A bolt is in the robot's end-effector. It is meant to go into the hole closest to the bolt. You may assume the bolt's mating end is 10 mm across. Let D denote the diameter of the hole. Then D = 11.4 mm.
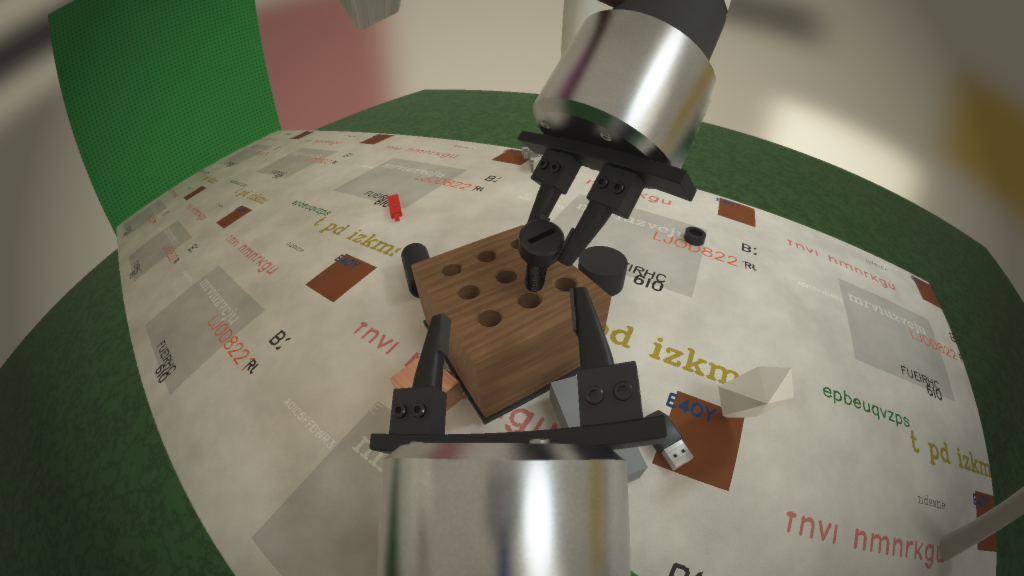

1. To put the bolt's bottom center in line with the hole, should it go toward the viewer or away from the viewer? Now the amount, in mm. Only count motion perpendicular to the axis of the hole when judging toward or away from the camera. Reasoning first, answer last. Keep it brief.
Bottom at [534, 283], hole at [529, 299]
Gap along the axis ≈ 4.1 mm
Pushed straight in, it lands at [534, 289]
Its miss has a component of 9.5 px away from the viewer
Scale that way ≈ 1.32 px/mm
Offset = 9.5 / 1.32 = 7.2 mm
Answer: 7.2 mm toward
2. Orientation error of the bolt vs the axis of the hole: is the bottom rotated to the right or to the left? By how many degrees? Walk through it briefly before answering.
Bottom at [534, 283]
30 mm back along its center line: [539, 250]
If it were straight, that would be at [534, 233]
The difference has a component of 5.4 px to the right
At about 2.24 px/mm, that's 5.4 / 2.24 = 2.4 mm
Its back end leans asin(2.4 / 30) = 5° that way, so its bottom points to the left
Answer: 5° left
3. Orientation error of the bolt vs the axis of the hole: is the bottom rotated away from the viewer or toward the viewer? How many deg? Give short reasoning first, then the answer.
If it were straight, the bolt would be seen about 50° from end-on
It's seen about 30° from end-on
Its back end leans 50 - 30 = 20° toward the viewer, so its bottom points away from the viewer
Answer: 20° away
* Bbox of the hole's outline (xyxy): [517, 291, 540, 307]
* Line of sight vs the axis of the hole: 47°
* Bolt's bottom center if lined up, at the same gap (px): [529, 293]
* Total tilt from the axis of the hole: 21°
